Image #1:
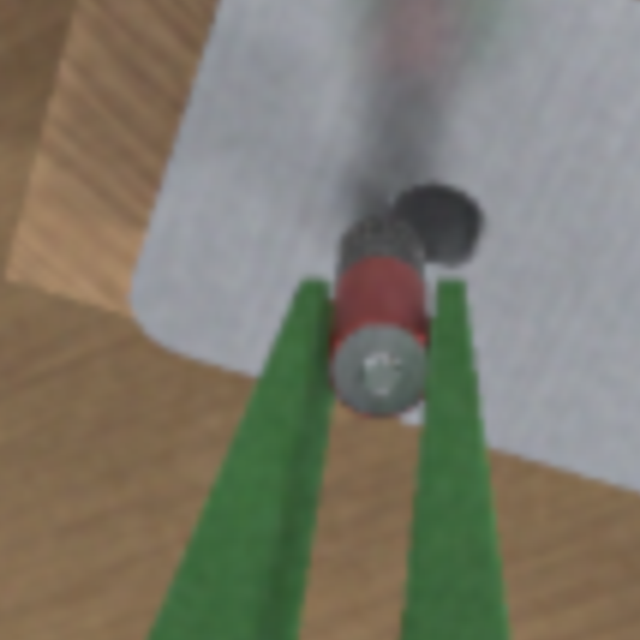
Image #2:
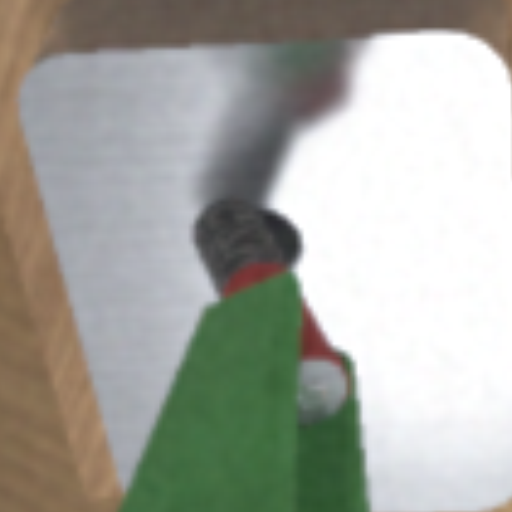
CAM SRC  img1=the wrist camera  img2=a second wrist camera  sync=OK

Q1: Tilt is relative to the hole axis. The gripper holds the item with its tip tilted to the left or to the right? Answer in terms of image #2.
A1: The tip is tilted to the left.

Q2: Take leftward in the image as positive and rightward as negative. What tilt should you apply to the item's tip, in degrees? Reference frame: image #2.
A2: -19°

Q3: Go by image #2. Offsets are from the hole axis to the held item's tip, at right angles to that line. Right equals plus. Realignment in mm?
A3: 5.5 mm

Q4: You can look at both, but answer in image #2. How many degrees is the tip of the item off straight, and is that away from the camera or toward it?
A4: 10°, away from the camera

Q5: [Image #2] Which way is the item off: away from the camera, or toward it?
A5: toward

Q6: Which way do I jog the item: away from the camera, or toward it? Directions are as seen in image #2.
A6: away

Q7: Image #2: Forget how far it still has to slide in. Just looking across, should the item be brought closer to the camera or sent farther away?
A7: farther away
